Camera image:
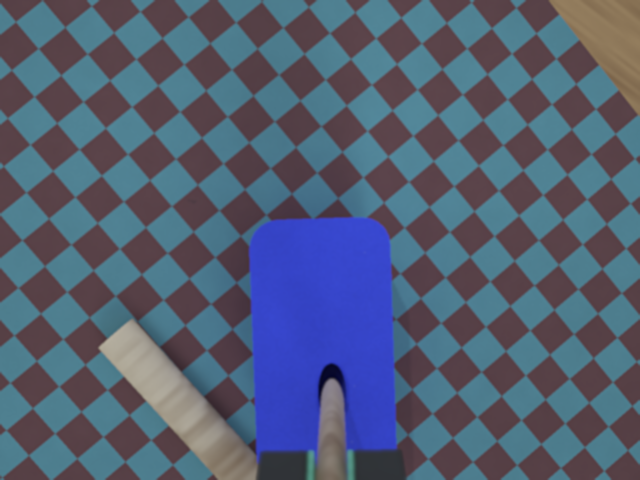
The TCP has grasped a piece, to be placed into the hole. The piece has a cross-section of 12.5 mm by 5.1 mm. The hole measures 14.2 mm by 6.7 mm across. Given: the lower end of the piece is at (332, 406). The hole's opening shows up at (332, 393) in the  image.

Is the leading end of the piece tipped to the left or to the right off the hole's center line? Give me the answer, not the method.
Right

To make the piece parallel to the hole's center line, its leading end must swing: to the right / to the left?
Left

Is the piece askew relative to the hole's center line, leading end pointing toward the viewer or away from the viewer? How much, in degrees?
Toward, 1°
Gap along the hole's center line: 8.1 mm
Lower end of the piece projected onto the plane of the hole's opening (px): (330, 396)

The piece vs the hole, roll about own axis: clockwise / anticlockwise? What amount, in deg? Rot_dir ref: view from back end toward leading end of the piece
Clockwise, 1°

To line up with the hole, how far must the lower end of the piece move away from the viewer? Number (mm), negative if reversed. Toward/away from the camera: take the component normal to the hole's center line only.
-0.5
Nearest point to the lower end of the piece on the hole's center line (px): (334, 404)
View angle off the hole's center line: 16°
